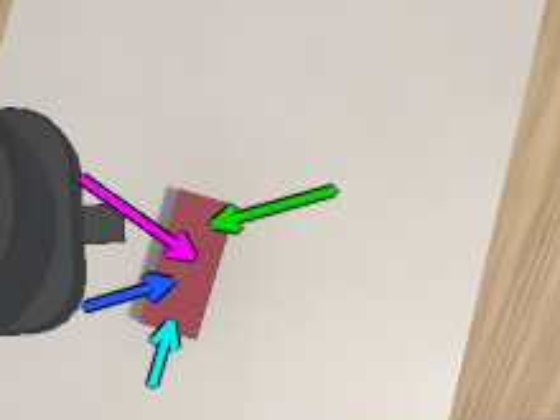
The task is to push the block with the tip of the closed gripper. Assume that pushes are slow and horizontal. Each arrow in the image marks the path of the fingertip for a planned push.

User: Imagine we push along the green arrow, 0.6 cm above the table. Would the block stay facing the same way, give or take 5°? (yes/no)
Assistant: no
